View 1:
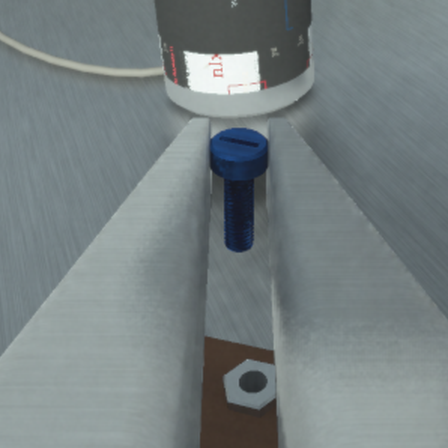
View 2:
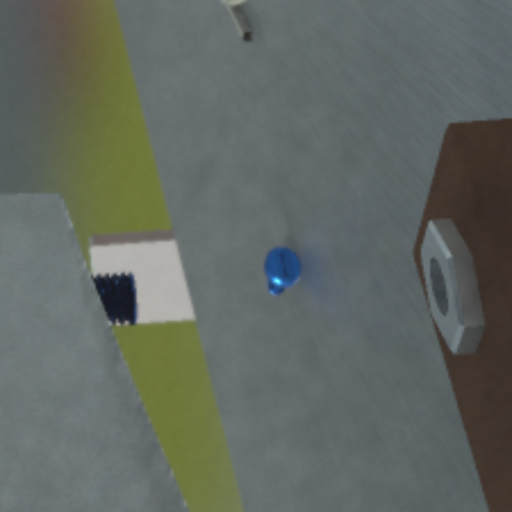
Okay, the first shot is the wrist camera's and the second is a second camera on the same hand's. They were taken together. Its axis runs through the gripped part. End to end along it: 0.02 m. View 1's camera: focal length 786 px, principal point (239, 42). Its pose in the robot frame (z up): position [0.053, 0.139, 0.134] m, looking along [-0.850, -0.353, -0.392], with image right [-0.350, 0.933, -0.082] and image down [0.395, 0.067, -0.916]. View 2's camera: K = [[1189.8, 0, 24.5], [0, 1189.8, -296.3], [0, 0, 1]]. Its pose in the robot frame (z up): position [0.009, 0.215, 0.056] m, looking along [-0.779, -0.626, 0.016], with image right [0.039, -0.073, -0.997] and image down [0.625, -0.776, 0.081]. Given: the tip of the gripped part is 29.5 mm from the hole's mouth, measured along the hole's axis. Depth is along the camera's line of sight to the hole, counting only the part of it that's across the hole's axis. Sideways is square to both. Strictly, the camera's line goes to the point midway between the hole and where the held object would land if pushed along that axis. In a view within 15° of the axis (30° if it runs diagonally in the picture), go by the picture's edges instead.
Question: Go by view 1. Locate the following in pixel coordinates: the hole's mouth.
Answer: (253, 381)

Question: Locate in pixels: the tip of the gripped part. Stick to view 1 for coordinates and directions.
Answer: (239, 243)

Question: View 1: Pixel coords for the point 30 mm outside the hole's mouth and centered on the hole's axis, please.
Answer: (239, 246)

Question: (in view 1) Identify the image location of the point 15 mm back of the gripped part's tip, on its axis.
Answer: (239, 168)

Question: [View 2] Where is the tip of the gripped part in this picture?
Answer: (134, 298)

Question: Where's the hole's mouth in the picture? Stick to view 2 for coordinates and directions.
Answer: (438, 286)

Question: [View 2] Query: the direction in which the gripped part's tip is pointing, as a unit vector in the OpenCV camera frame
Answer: [1.00, -0.01, 0.04]

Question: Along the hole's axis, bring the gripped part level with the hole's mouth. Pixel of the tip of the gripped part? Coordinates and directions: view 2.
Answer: (433, 276)

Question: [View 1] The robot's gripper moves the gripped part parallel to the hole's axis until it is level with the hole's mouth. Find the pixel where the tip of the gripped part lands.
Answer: (252, 375)

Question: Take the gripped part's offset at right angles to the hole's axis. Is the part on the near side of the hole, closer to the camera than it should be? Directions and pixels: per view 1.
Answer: No

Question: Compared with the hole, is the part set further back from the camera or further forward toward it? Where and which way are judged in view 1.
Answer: Further back

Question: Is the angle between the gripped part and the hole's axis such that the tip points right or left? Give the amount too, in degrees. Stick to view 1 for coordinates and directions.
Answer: 4.6° left

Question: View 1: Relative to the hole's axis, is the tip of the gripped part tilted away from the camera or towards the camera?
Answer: away

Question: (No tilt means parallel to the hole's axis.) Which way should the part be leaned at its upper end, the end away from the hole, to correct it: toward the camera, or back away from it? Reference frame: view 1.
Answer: Back away from it

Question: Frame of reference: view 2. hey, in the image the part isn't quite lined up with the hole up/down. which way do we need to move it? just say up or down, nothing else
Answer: down

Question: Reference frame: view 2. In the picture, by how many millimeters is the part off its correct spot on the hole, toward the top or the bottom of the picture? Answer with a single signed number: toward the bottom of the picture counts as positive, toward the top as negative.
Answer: -0.9 mm
